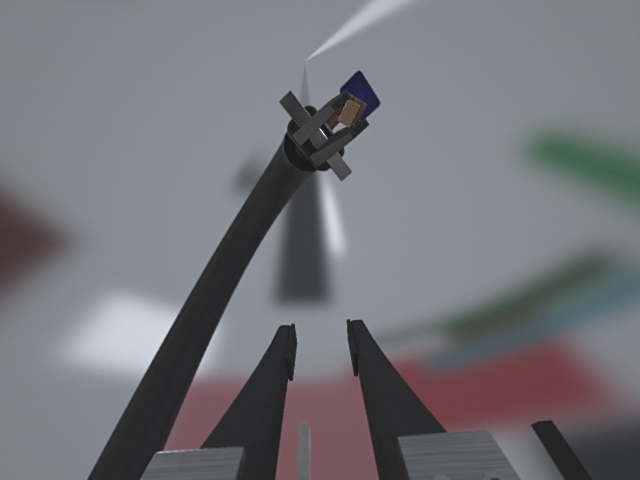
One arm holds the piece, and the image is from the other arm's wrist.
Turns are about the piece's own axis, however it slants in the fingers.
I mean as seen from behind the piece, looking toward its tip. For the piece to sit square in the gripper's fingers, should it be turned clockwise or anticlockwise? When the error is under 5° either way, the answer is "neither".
anticlockwise
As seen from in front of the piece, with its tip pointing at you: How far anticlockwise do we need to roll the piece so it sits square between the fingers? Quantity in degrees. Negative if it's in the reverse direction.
-24
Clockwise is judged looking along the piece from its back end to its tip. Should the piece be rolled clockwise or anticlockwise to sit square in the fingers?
anticlockwise
